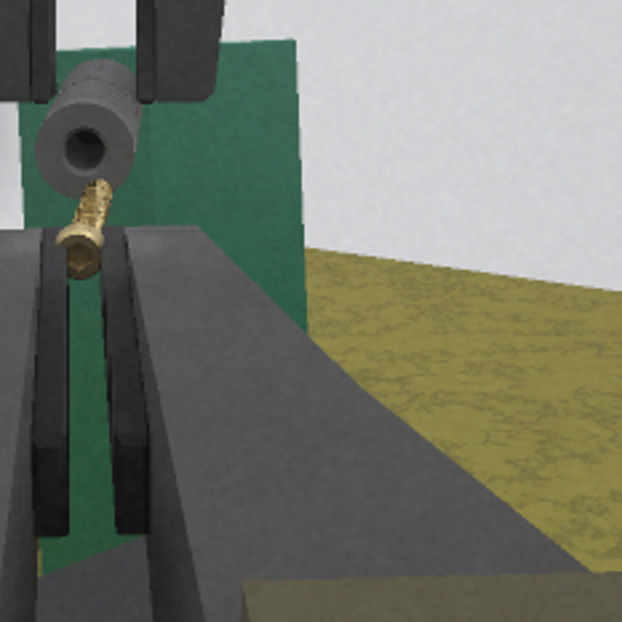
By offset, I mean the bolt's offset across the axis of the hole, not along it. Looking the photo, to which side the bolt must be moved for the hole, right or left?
Left

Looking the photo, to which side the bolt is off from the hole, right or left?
Right

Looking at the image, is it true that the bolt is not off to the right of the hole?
No

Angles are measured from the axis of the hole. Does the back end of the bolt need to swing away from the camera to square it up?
No

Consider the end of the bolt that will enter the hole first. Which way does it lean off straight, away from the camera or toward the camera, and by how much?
Toward the camera, 2°

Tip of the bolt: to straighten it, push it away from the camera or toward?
Away

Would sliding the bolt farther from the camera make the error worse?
Yes
